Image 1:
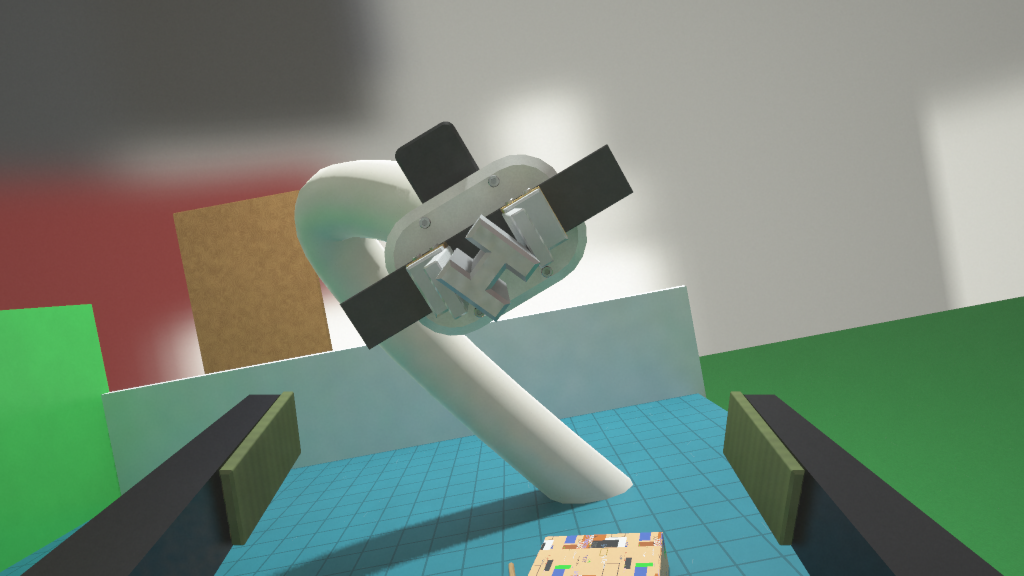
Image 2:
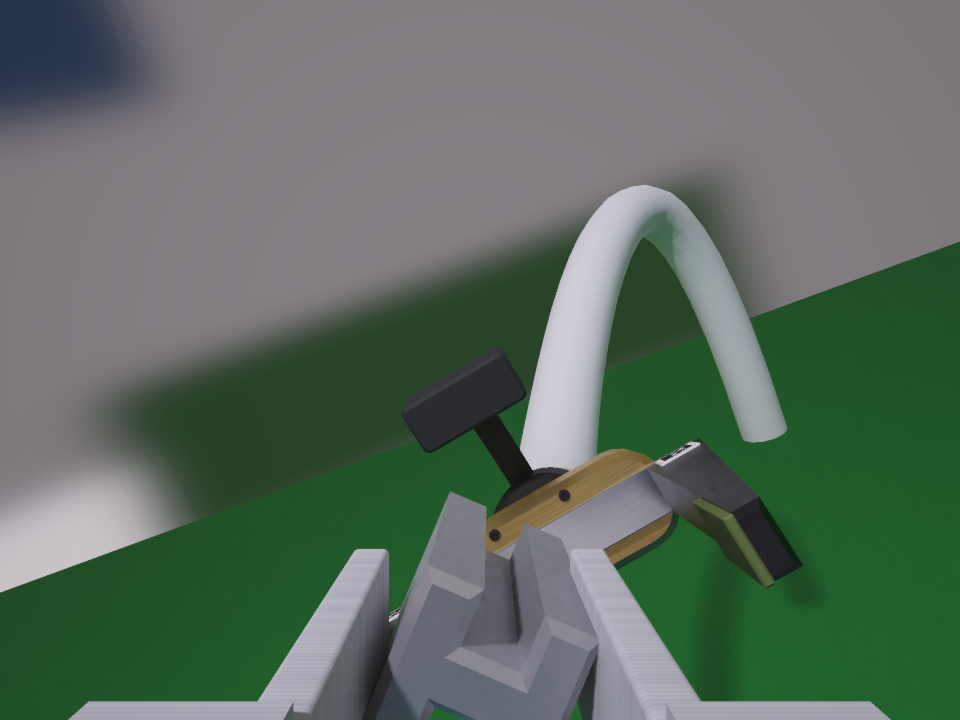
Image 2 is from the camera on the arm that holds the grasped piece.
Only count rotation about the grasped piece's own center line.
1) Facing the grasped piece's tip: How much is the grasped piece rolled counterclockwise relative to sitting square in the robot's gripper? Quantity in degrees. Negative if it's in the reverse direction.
+23
